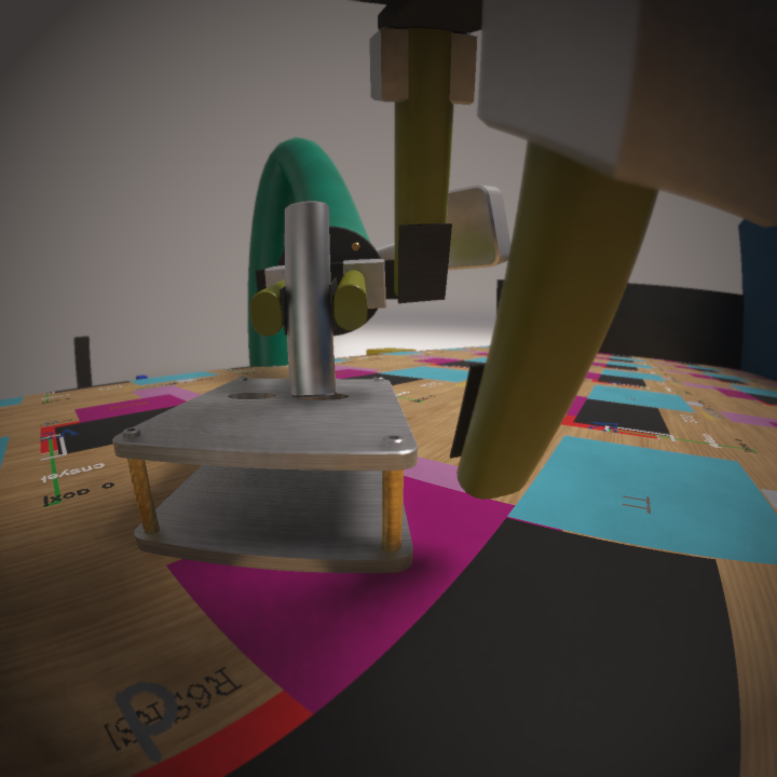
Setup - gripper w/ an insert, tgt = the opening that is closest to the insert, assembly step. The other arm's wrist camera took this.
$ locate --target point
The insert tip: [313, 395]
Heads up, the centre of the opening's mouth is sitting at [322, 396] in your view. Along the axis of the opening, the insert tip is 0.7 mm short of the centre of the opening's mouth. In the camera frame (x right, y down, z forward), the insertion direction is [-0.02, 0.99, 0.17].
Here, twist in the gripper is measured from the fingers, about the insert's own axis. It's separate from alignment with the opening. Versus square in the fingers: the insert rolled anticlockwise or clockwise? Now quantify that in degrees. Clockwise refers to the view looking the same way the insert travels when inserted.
0°
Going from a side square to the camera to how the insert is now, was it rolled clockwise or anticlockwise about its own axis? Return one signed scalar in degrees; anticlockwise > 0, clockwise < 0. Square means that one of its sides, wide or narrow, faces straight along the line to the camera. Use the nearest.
-9
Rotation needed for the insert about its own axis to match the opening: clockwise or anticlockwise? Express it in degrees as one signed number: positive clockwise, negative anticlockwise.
0
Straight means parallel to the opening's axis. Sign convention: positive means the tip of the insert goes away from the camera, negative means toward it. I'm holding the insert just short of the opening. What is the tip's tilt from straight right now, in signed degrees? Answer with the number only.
-5
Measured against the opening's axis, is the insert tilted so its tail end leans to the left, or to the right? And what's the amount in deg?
left, 3°
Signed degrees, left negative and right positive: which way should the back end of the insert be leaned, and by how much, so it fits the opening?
+3°
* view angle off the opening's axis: 79°
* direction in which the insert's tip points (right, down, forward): [0.05, 0.99, 0.09]
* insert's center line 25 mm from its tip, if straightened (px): [313, 326]
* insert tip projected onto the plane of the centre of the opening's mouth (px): [313, 397]
